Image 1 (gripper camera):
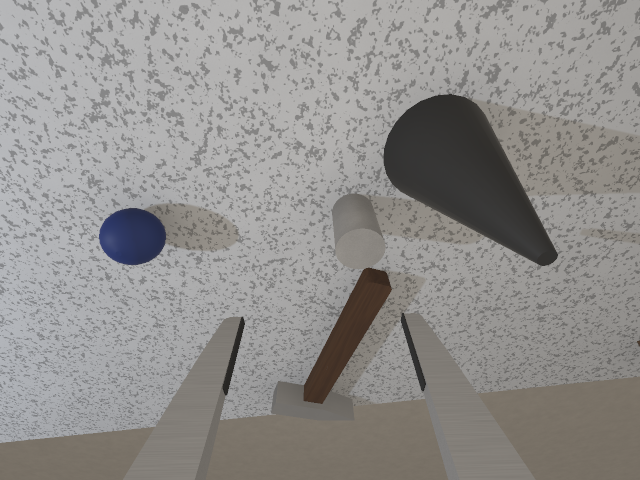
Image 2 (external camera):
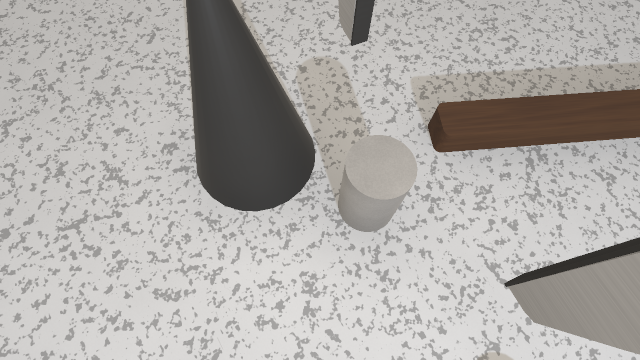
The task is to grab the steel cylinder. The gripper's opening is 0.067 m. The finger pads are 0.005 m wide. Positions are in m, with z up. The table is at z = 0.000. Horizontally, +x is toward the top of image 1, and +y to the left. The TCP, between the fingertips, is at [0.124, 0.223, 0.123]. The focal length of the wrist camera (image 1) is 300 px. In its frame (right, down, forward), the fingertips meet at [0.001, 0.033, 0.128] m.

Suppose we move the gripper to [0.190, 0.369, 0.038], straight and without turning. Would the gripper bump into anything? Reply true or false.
false

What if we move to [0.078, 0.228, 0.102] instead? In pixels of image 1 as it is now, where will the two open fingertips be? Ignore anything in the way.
[254, 345] and [371, 343]

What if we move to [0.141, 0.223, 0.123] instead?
[238, 290] and [407, 286]

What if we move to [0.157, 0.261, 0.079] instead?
[176, 202] and [313, 199]

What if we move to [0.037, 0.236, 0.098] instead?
[250, 379] and [352, 377]
